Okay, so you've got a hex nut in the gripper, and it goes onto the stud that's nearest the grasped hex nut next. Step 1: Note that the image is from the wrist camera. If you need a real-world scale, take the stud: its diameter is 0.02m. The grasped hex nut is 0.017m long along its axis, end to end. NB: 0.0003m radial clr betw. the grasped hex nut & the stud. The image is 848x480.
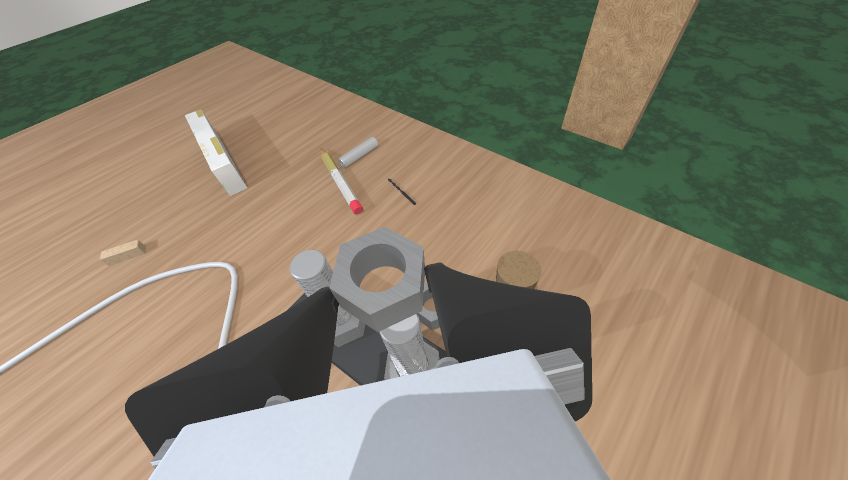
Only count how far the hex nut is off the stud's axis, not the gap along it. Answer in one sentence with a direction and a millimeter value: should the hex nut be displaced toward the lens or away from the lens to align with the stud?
It should be displaced 3.2 mm toward the lens.
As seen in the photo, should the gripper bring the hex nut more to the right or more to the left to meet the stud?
It should bring it more to the right.
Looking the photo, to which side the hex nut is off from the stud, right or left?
Left
